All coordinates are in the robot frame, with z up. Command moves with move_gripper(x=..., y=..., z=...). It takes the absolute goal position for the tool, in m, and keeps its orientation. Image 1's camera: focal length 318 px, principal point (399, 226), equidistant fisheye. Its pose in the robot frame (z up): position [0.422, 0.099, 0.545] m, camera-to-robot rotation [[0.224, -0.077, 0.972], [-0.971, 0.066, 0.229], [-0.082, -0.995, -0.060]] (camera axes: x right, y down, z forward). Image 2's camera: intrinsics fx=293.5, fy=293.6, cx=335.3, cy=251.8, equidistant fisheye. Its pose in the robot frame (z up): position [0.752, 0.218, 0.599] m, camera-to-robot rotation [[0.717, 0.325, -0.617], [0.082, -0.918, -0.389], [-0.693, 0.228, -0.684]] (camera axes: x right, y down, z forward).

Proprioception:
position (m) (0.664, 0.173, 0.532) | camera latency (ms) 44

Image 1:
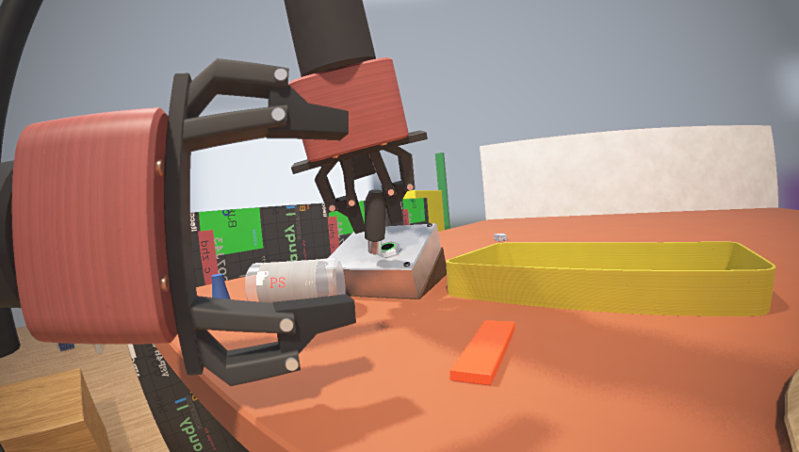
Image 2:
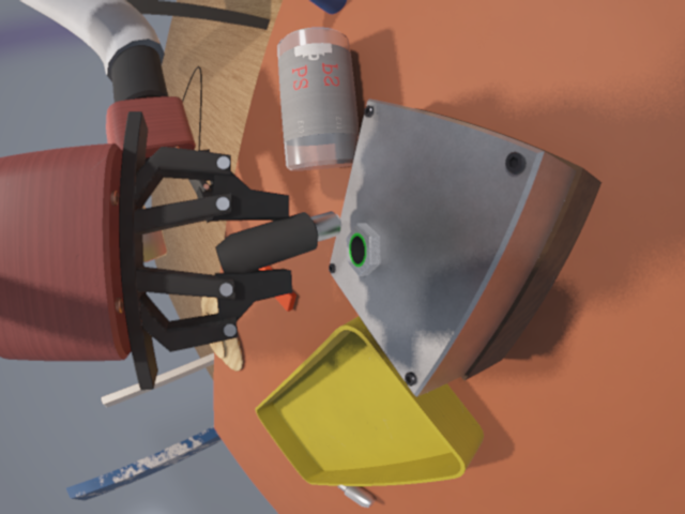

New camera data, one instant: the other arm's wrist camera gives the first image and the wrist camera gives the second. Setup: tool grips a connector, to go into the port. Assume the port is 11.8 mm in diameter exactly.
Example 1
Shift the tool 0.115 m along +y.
move_gripper(x=0.664, y=0.288, z=0.532)
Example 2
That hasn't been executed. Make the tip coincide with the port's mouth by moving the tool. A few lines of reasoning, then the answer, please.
Now at (0.664, 0.173, 0.532)
Move by (0.015, -0.007, 0.003)
x: 0.664 + 0.015 = 0.679
y: 0.173 - 0.007 = 0.166
z: 0.532 + 0.003 = 0.535
Answer: move_gripper(x=0.679, y=0.166, z=0.535)
